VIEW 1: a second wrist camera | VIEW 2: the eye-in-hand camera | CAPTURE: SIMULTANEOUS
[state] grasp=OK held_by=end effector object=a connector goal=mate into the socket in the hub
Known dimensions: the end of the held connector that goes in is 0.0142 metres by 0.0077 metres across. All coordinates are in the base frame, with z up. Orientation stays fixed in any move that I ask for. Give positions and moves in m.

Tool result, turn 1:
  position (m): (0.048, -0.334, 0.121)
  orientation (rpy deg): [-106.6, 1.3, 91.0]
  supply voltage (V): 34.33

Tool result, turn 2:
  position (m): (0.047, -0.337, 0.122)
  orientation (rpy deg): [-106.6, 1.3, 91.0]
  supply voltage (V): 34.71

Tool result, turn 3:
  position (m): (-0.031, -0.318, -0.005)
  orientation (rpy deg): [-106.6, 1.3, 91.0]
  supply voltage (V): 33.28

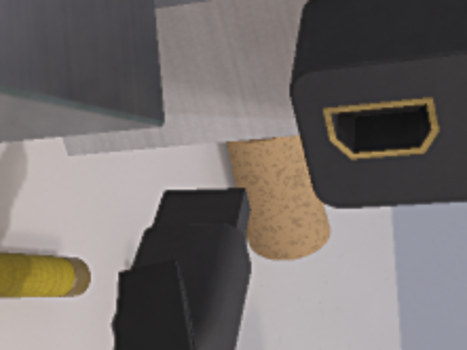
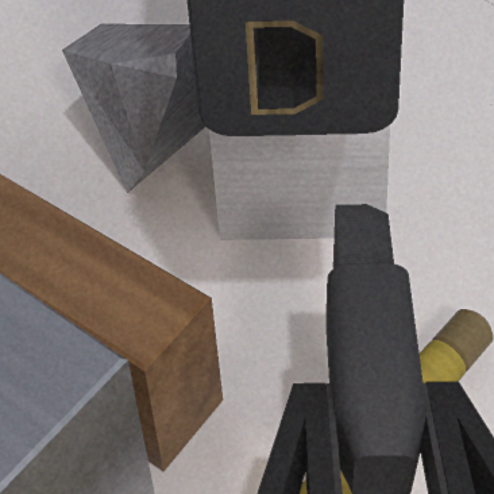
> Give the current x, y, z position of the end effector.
(-0.031, -0.318, -0.005)
